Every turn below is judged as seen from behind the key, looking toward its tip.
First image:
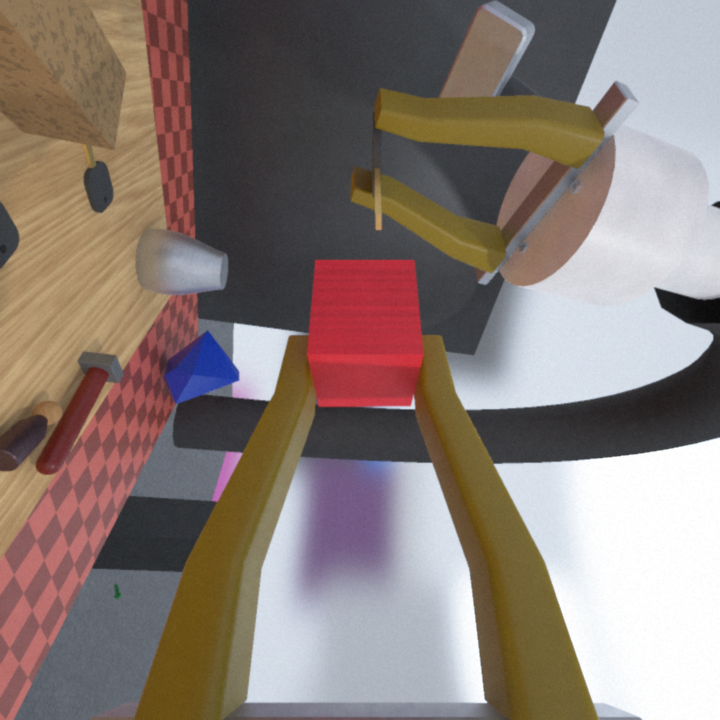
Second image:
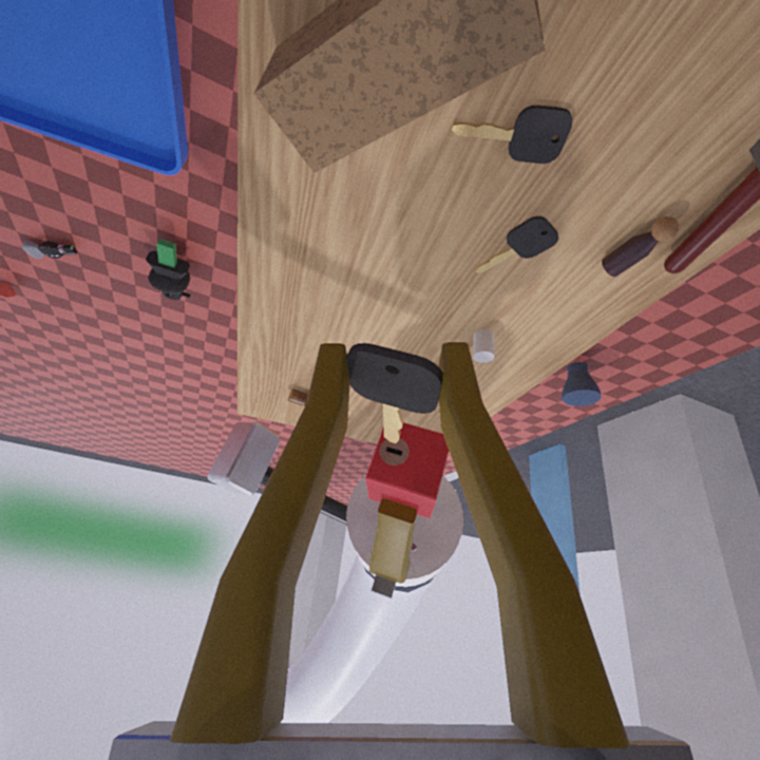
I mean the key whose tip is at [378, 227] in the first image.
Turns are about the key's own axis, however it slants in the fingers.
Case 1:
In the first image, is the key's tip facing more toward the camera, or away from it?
Toward
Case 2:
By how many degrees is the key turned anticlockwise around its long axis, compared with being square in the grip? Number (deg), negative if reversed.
-18
